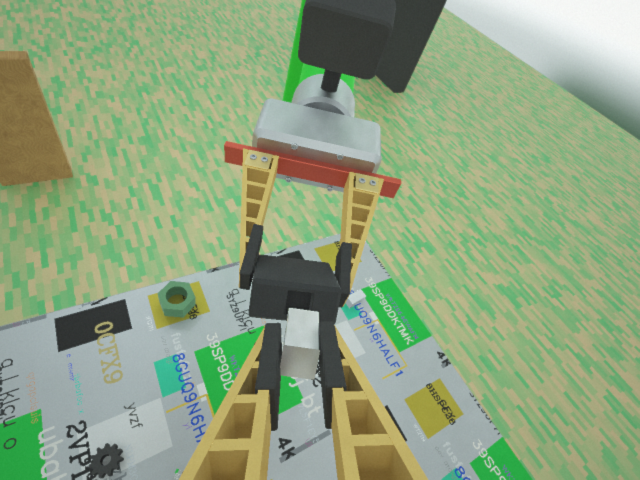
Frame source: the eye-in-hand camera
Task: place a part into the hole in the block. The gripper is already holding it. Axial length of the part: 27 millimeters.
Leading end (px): [301, 323]
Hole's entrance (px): [299, 304]
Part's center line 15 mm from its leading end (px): [300, 343]
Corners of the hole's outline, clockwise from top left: [288, 290], [313, 293], [309, 317], [284, 314]
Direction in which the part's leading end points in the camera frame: [0.02, -0.31, 0.95]
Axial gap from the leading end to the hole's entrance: 28.6 mm
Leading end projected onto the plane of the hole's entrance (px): [297, 296]
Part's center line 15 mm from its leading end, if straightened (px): [304, 341]

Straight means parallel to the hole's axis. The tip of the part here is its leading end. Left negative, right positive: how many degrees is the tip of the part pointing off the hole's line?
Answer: 6.5°

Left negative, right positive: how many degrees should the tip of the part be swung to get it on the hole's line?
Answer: -6.5°

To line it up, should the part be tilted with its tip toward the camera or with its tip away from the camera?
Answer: Tilt it 3.0° with its tip away from the camera.

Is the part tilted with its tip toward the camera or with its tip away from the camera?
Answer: It's tilted 3.0° with its tip toward the camera.

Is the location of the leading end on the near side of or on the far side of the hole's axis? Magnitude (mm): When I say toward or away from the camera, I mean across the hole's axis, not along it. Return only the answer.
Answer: 4.2 mm to the near side

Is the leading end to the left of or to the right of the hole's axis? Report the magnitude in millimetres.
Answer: 0.0 mm

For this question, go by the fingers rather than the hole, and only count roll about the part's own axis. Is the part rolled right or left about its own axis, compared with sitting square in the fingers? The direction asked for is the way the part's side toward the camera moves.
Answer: Right

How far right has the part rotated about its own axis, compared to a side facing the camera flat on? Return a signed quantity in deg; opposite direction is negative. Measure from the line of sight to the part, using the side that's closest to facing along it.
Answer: 5.0
